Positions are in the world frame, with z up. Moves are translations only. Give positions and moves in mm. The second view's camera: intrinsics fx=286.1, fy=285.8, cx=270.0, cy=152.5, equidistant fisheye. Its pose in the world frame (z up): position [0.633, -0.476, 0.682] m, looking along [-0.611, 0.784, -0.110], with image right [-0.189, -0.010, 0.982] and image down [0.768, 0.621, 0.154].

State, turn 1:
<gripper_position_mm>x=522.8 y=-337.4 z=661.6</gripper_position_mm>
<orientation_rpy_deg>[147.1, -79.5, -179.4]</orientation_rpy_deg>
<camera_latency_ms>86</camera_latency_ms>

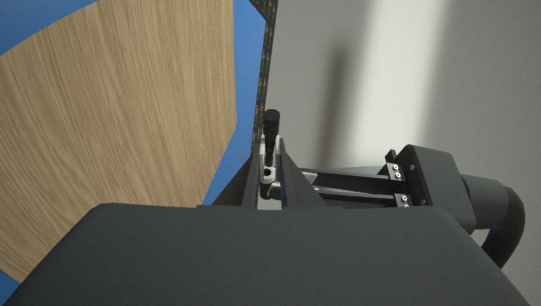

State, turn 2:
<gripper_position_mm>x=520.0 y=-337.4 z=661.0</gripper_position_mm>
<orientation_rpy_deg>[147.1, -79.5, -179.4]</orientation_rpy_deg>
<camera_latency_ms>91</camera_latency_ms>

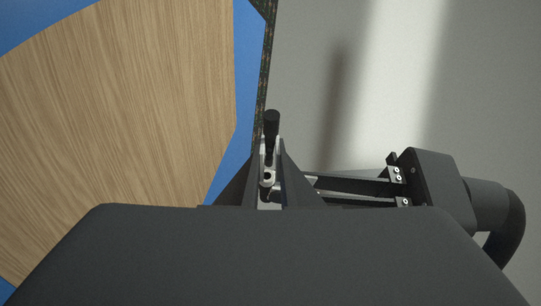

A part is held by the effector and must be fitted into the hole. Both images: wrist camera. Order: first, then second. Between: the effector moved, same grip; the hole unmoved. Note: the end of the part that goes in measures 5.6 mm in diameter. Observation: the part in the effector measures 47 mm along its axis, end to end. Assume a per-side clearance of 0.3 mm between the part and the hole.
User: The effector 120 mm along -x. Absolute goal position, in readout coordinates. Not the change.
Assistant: x=400.0 y=-337.4 z=661.0

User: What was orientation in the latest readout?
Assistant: [147.1, -79.5, -179.4]
